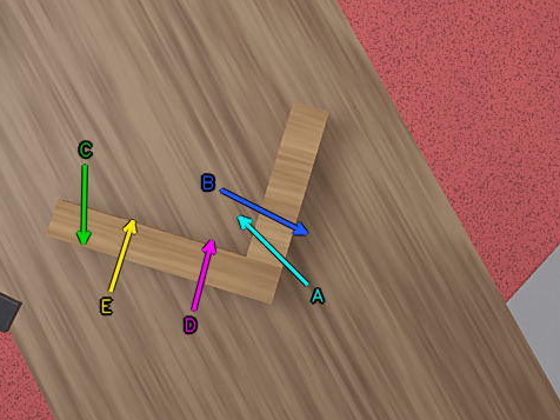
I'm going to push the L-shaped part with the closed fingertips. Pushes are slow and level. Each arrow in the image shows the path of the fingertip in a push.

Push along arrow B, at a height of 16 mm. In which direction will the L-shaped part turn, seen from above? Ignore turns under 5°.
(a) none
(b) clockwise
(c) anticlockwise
b
